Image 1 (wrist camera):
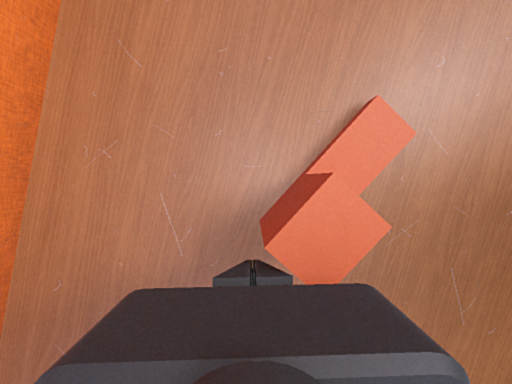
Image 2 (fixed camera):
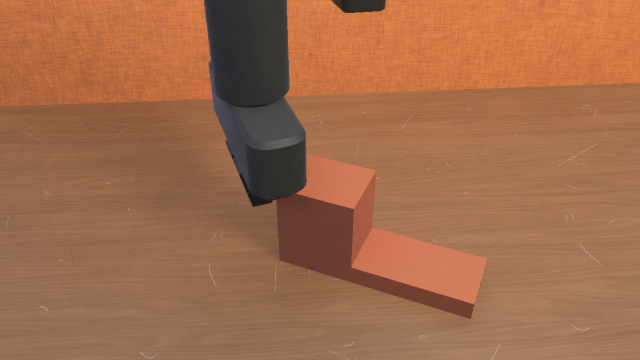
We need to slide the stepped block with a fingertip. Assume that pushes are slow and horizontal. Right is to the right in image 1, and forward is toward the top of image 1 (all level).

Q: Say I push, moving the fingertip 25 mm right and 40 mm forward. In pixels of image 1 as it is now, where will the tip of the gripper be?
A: (284, 219)

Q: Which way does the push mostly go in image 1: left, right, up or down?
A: up

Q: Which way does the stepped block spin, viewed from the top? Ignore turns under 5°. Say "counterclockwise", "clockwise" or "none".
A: clockwise
